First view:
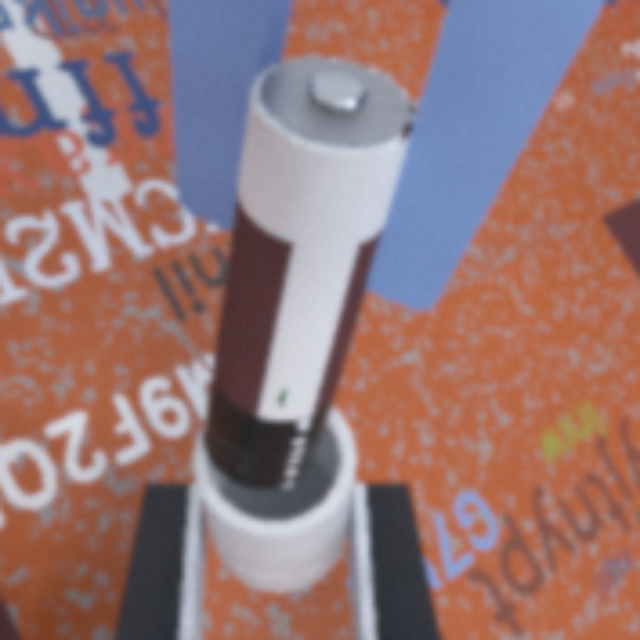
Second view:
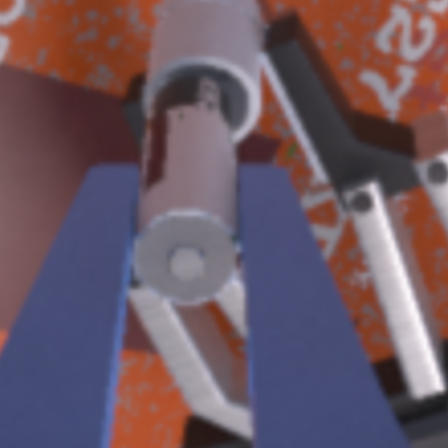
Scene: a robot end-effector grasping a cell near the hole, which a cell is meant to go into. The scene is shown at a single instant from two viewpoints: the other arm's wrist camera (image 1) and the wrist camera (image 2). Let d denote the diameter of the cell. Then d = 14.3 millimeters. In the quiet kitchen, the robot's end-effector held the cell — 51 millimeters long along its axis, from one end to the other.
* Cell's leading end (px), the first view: [260, 441]
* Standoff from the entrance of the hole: 2.8 mm
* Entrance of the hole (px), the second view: [201, 104]
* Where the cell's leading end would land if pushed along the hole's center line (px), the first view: [261, 450]
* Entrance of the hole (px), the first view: [274, 455]

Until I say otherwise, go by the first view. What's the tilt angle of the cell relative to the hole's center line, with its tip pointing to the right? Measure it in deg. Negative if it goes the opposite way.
-10

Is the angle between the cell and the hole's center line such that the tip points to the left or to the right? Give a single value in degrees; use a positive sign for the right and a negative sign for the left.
-10

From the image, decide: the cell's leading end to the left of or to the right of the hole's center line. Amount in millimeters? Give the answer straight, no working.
Left, 1.6 mm
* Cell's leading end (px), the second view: [190, 114]
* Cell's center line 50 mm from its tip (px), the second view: [186, 259]
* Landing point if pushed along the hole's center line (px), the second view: [191, 104]

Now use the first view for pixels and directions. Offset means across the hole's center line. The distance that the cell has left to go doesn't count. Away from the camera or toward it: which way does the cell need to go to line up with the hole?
toward

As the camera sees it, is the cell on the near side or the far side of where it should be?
the far side

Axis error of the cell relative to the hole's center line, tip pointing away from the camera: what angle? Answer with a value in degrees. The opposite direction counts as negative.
-12

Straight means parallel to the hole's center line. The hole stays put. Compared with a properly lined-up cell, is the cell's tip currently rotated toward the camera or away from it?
The tip is rotated 12° toward the camera.
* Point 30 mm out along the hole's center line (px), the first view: [265, 337]
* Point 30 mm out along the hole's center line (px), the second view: [190, 222]
